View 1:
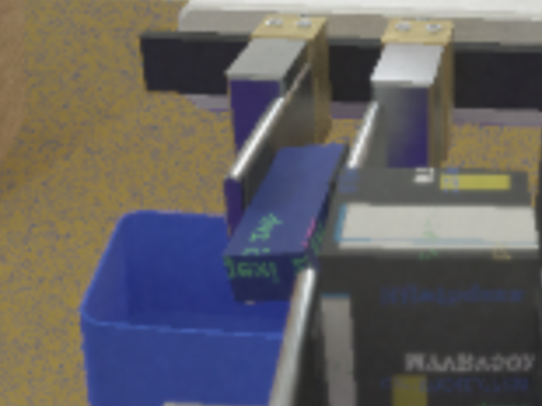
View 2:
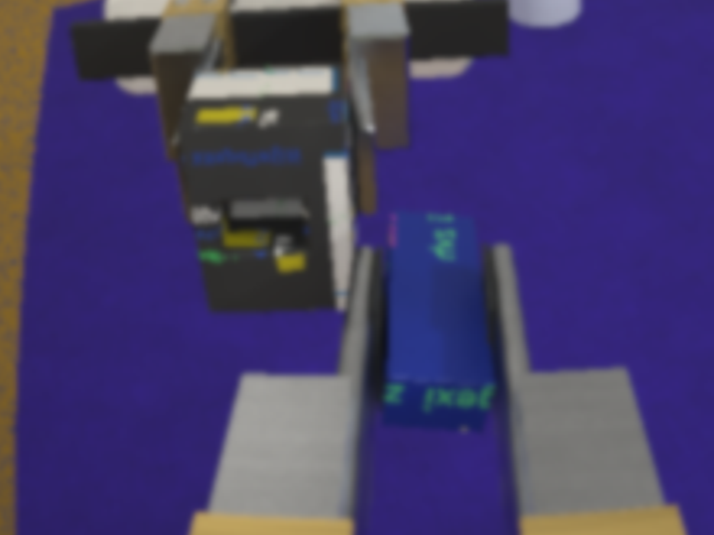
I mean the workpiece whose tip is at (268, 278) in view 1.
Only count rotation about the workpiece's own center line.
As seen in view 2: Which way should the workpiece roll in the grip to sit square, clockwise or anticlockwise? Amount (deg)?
8 deg anticlockwise
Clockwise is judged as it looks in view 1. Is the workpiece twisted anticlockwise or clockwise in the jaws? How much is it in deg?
8 deg anticlockwise
